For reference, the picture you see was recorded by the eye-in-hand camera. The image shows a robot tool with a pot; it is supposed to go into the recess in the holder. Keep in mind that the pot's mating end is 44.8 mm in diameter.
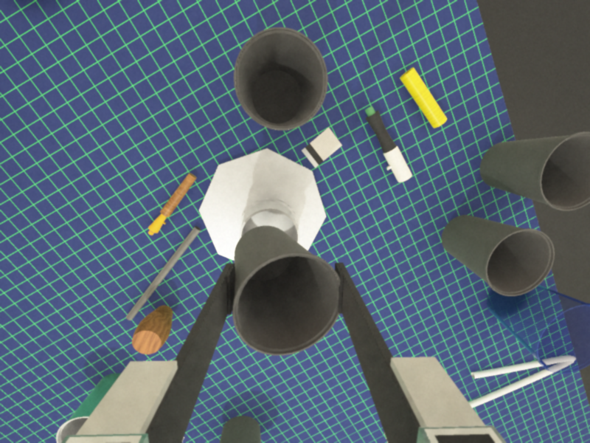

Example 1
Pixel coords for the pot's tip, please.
[264, 254]

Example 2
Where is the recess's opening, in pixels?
[269, 238]

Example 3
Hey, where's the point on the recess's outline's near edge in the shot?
[269, 210]

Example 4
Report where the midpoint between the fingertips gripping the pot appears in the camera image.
[285, 280]

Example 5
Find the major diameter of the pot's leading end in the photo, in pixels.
60 px

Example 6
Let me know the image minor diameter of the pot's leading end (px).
54 px

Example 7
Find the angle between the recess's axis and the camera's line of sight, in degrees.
19 degrees

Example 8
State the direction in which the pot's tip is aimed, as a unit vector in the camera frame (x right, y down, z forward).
[-0.29, -0.26, 0.92]

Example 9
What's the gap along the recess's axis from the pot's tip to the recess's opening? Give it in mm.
Unclear from this far: roughly 11 to 36 mm. A closer look would settle it.

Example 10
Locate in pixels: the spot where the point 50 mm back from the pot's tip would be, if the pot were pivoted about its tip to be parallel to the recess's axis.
[263, 287]

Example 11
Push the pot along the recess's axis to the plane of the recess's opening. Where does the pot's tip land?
[264, 242]

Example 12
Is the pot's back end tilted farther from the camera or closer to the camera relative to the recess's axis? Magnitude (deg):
0 degrees

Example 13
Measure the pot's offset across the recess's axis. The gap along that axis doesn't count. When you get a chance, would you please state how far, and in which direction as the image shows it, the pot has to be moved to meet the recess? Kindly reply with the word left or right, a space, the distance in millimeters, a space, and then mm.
right 4.5 mm

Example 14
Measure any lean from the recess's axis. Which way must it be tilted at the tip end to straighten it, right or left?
right

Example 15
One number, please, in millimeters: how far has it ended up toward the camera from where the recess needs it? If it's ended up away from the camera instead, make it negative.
-3.1 mm
